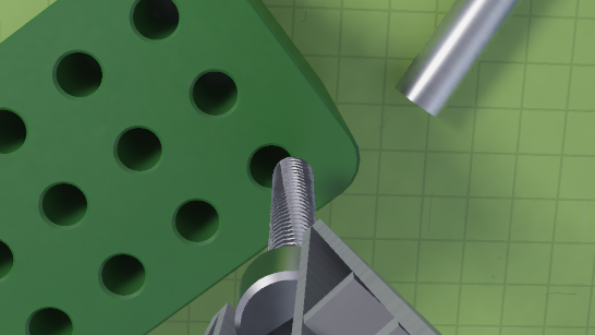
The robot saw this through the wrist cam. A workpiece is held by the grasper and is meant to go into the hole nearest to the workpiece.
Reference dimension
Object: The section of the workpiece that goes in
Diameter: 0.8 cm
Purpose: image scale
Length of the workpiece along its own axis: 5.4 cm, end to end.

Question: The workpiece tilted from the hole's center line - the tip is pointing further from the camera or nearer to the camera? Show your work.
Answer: If it were straight, the workpiece would be seen about 17° from end-on
It's seen about 21° from end-on
Its tail end leans 21 - 17 = 4° further from the camera, so its tip points nearer to the camera
Final answer: nearer

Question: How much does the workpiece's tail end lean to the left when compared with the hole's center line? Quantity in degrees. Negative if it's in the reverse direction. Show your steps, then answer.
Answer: Tip at (293, 174)
50 mm back along its center line: (292, 310)
If it were straight, that would be at (318, 284)
The difference has a component of 30.9 px to the left
At about 7.38 px/mm, that's 30.9 / 7.38 = 4.2 mm
Its tail end leans asin(4.2 / 50) = 5° that way, so its tip points to the right
Final answer: 5

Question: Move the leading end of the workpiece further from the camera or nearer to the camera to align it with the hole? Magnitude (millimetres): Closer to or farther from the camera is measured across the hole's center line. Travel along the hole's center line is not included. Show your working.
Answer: Tip at (293, 174), hole at (271, 167)
Gap along the axis ≈ 10.5 mm
Pushed straight in, it lands at (289, 159)
Its miss has a component of 4.4 px nearer to the camera
Scale that way ≈ 4.65 px/mm
Offset = 4.4 / 4.65 = 0.9 mm
Final answer: further, 0.9 mm

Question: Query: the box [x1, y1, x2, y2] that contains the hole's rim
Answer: [249, 146, 294, 188]

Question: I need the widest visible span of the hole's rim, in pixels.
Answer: 44 px

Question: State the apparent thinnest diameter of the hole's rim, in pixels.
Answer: 42 px

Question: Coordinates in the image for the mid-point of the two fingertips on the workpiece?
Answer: (293, 293)

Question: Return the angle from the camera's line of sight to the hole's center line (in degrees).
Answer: 17°

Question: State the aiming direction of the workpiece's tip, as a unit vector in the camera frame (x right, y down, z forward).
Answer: [0.01, -0.25, 0.97]

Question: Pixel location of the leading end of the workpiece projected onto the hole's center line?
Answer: (274, 183)

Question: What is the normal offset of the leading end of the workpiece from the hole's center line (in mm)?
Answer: 4.1 mm

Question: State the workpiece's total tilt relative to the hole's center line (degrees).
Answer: 6°
